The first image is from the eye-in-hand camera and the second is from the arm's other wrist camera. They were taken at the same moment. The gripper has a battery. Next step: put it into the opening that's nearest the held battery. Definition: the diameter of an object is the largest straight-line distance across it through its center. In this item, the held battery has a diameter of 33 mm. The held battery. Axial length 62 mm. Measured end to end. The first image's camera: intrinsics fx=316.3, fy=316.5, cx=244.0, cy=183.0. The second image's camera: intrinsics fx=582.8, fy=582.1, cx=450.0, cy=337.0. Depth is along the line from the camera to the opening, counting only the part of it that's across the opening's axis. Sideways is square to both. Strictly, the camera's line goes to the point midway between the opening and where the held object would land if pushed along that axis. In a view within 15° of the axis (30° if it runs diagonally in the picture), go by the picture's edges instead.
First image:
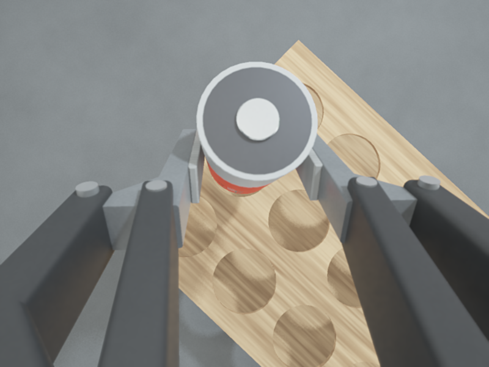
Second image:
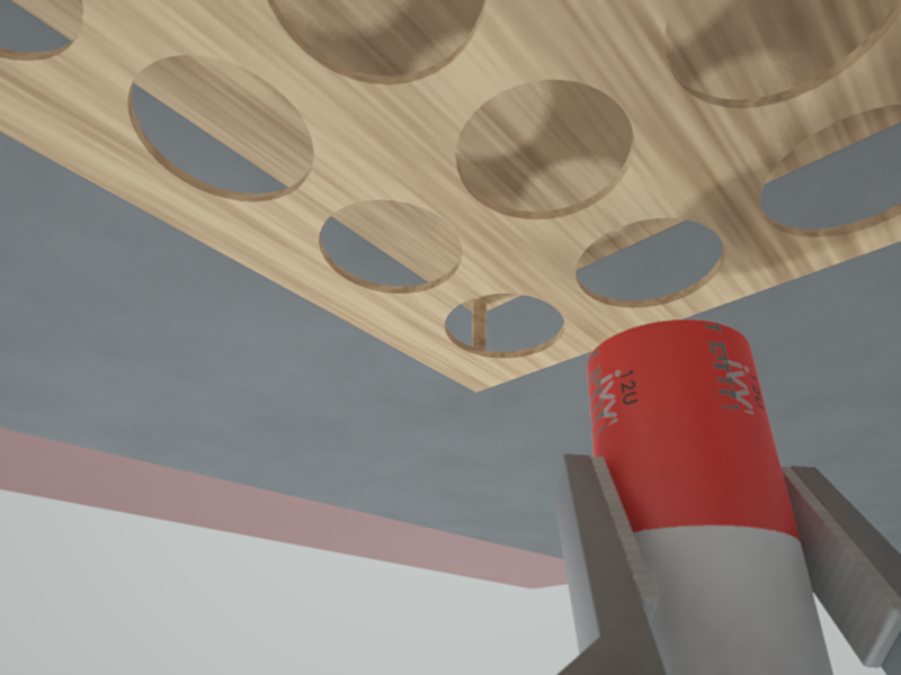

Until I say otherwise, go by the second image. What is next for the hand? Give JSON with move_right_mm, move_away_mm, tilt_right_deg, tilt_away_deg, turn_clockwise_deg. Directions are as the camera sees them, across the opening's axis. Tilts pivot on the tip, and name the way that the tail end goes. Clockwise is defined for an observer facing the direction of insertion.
{"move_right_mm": -0.3, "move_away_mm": 0.0, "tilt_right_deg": 1, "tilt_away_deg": 0, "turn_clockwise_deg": 0}
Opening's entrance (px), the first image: (241, 165)
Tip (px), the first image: (243, 158)
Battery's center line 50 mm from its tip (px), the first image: (253, 130)
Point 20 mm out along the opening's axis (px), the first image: (243, 159)
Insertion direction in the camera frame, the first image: [-0.06, 0.09, 0.99]
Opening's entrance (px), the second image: (647, 267)
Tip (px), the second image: (665, 360)
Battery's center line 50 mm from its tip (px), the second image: (707, 617)
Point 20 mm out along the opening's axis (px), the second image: (660, 339)
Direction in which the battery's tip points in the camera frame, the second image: [0.05, -0.85, 0.52]
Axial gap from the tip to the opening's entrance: 25.4 mm
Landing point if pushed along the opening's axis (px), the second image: (649, 267)
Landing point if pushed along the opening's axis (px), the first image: (240, 166)
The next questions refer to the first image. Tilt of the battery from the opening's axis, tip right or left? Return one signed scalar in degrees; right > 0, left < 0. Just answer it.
-1
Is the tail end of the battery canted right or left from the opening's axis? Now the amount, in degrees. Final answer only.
Right, 1°
